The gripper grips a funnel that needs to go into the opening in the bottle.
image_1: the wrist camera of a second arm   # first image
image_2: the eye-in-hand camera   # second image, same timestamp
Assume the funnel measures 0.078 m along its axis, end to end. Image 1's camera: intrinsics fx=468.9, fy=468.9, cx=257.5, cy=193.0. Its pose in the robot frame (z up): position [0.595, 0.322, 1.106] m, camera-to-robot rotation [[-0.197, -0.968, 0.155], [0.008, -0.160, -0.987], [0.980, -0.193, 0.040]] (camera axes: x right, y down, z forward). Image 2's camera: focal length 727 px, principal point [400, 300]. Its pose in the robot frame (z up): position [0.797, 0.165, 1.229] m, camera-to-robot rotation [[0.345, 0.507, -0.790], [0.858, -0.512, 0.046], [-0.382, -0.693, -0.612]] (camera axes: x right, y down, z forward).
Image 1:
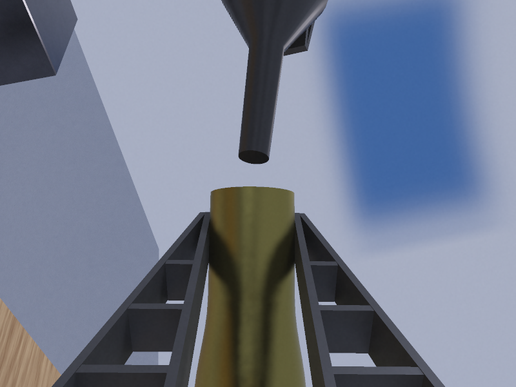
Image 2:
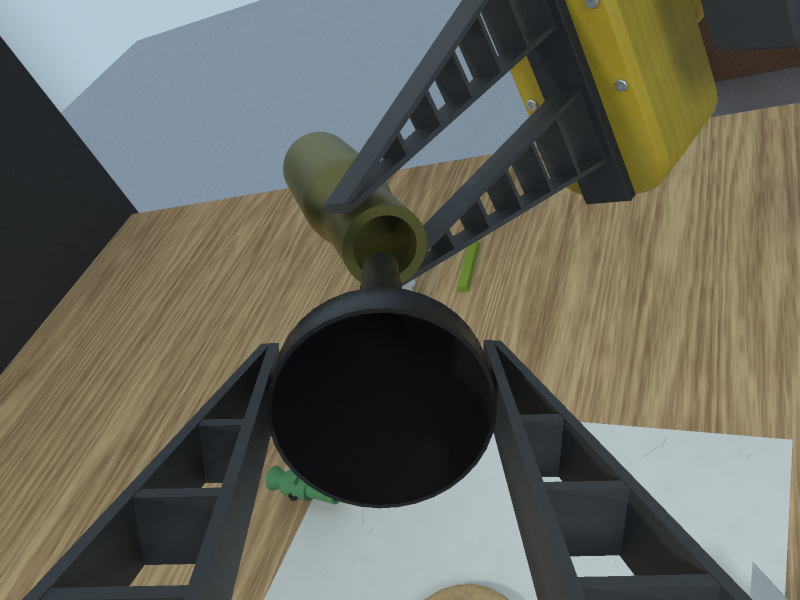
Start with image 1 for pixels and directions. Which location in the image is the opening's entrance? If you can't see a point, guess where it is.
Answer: [252, 193]
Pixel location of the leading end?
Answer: [253, 157]
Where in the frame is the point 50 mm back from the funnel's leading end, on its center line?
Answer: [268, 33]
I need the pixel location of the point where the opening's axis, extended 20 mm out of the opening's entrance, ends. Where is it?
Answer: [253, 130]
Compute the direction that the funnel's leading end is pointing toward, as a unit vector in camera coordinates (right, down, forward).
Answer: [-0.10, 0.93, -0.36]
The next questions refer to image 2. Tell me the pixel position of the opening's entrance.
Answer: [385, 247]
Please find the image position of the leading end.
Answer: [380, 268]
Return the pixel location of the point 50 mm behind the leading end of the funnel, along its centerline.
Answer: [381, 346]
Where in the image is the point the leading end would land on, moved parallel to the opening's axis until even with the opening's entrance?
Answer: [370, 255]
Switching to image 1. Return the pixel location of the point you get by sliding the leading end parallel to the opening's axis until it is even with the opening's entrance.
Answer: [253, 196]
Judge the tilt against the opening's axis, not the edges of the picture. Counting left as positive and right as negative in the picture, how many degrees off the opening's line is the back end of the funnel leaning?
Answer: -6°
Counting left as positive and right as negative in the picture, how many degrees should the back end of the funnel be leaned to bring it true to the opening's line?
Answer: 6°
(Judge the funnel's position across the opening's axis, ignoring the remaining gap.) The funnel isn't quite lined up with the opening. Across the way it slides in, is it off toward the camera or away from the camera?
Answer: away
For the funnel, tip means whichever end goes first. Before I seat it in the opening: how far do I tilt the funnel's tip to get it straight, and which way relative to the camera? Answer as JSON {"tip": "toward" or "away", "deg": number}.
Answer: {"tip": "away", "deg": 12}
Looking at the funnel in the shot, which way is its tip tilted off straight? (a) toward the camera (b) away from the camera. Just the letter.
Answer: a
